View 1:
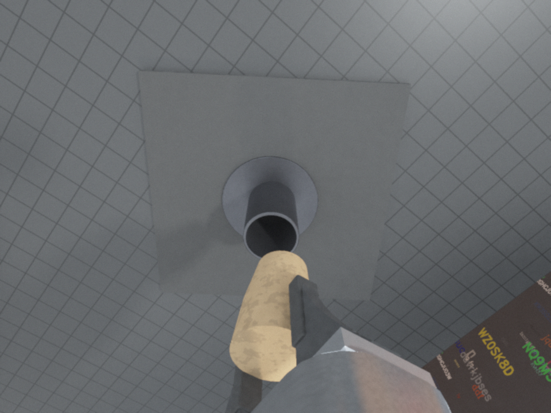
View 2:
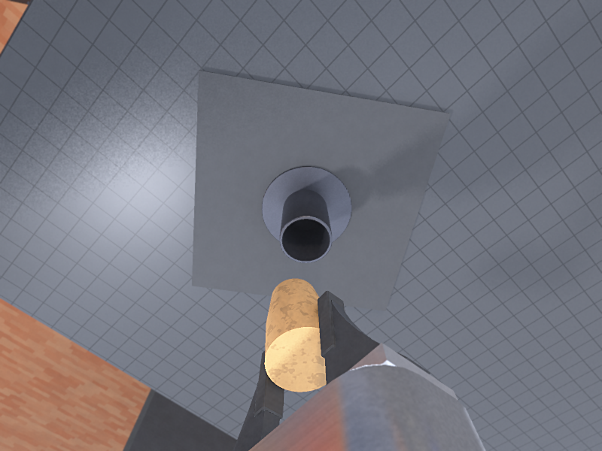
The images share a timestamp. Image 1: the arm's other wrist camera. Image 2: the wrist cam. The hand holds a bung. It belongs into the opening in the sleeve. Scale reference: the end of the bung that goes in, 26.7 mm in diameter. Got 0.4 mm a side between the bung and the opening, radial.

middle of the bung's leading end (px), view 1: (282, 270)
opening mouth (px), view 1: (271, 237)
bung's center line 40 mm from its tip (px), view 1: (272, 350)
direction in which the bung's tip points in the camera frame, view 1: [0.10, -0.52, 0.85]
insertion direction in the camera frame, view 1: [0.00, -0.43, 0.90]
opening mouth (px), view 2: (305, 240)
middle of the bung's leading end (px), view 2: (293, 298)
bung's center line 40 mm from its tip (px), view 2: (303, 356)
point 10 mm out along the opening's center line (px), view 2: (306, 249)
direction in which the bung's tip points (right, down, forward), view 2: [-0.11, -0.33, 0.94]
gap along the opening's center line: 43 mm
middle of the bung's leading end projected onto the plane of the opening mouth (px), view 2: (295, 253)
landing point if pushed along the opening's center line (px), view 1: (280, 223)
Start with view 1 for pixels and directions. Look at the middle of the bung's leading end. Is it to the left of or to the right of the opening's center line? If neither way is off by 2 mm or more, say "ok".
right
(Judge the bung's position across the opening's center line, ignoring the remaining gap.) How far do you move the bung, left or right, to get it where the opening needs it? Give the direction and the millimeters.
5 mm left
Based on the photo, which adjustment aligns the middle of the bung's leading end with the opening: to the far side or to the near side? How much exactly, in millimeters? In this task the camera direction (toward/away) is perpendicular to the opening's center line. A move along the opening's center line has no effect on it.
far side, 9 mm
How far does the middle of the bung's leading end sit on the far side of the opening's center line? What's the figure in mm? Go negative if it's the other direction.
-9
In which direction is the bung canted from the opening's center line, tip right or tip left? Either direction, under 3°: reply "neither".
right
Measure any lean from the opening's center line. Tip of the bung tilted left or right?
Right
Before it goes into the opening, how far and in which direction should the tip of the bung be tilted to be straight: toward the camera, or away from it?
6.5° away from the camera
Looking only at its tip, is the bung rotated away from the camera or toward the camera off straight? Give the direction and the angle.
Toward the camera, 6.5°
